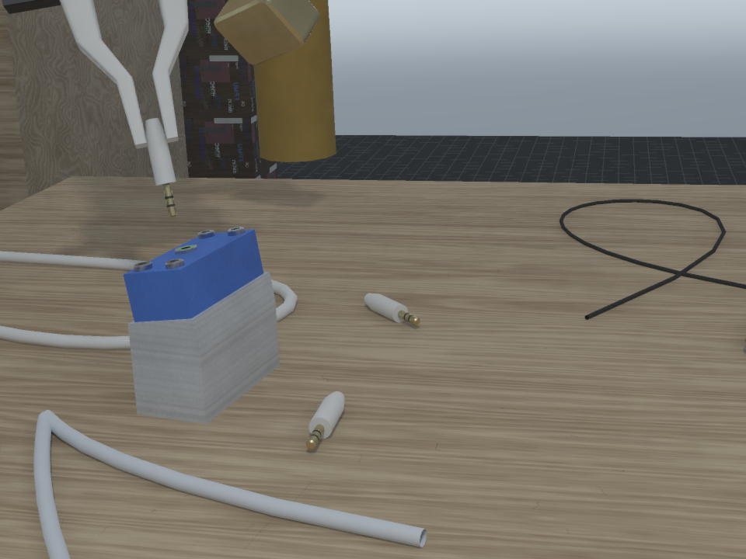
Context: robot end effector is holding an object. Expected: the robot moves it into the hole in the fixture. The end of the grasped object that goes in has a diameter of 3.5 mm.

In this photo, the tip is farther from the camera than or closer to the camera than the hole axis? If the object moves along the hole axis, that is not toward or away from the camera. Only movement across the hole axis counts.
Farther

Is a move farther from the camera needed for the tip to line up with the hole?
No

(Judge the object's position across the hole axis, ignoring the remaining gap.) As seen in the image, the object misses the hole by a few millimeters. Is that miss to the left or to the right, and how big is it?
To the left, 2 mm

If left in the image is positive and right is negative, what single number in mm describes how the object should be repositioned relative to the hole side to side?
-2 mm

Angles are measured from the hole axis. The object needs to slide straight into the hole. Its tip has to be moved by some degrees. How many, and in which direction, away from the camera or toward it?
12 degrees, away from the camera.
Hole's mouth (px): (185, 248)
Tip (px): (173, 216)
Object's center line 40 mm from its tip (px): (152, 122)
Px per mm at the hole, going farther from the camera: 0.5

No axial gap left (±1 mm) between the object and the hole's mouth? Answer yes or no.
No
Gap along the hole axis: 7 mm
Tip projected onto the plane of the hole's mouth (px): (177, 233)
